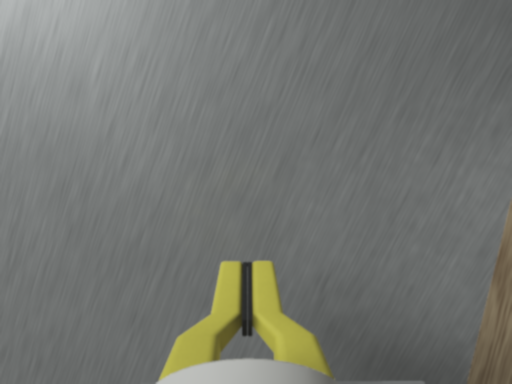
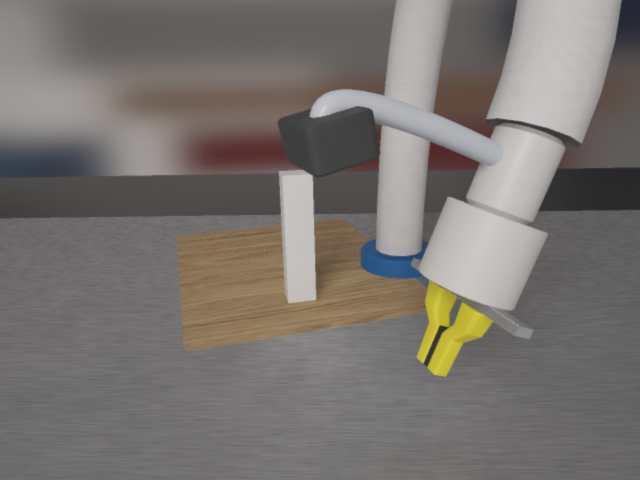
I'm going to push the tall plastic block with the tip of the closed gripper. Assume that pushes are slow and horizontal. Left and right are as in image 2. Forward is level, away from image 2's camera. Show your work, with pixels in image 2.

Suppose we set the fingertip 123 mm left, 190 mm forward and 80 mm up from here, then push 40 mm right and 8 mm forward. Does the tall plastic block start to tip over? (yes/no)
Center of mass: [297, 237]
Path: [261, 181] to [303, 178]
The push is 123 mm up, and the edge of the base is 14 mm past the center of mass.
Tipping takes table friction over about 0.1, and most tables have more.
Answer: yes
